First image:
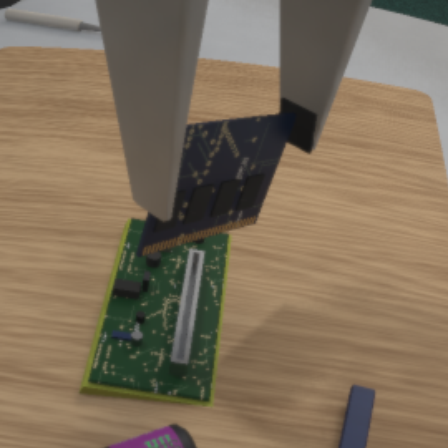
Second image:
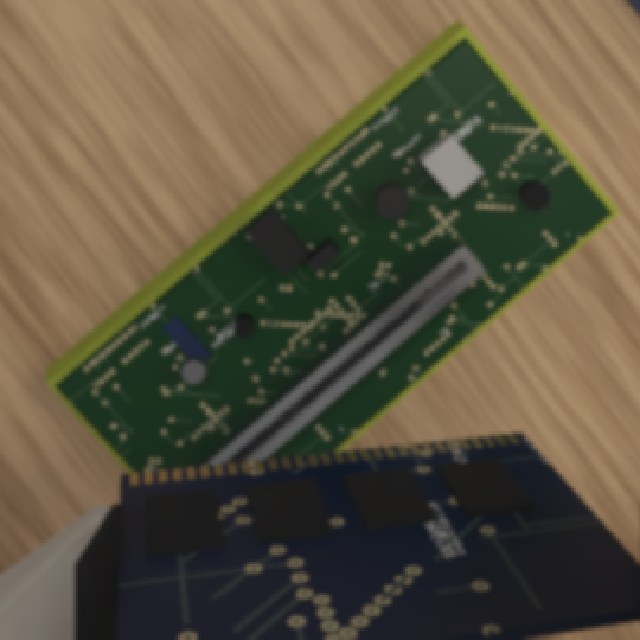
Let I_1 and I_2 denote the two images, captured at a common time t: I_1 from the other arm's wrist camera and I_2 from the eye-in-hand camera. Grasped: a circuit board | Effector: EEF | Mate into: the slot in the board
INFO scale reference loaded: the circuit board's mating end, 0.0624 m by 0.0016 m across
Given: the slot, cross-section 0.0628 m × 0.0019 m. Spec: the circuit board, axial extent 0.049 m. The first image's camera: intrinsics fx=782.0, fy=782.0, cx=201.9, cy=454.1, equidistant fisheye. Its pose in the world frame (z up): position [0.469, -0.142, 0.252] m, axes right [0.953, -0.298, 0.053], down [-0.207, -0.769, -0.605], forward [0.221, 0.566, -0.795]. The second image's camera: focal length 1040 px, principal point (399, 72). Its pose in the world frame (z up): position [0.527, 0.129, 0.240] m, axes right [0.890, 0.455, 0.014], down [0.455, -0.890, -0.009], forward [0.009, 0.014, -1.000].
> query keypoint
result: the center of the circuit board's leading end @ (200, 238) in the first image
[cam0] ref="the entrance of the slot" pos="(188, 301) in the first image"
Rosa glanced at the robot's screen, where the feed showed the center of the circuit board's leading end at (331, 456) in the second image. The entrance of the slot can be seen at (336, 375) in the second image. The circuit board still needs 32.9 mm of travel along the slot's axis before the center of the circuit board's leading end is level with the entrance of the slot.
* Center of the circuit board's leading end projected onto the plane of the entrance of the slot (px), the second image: (330, 380)
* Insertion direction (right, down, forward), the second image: [-0.07, -0.06, 1.00]

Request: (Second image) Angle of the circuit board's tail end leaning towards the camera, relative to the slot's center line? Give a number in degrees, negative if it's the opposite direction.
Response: -1
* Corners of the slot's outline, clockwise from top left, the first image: (194, 254), (198, 254), (182, 357), (177, 356)

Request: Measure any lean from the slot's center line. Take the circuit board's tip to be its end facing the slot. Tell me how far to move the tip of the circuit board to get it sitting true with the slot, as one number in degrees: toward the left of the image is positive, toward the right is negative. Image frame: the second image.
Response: -11°

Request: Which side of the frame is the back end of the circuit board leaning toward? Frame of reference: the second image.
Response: Right

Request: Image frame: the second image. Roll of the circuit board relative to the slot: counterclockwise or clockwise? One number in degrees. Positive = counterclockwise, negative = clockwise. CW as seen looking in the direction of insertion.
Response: -40

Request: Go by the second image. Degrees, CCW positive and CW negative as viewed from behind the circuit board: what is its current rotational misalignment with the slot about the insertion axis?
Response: -40°
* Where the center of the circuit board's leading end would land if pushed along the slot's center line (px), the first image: (188, 304)
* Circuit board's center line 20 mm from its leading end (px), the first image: (215, 191)
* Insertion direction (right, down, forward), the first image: [-0.14, 0.59, 0.79]
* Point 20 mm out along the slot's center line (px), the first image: (195, 262)
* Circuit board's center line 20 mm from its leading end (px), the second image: (358, 520)
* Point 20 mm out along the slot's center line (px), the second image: (337, 417)

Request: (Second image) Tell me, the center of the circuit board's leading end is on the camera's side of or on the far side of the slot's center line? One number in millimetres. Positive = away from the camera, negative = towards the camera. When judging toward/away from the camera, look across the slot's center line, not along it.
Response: 1
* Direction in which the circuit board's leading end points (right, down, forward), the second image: [-0.25, -0.07, 0.97]

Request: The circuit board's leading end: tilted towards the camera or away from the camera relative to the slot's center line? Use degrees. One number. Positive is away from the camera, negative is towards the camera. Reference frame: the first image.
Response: -7
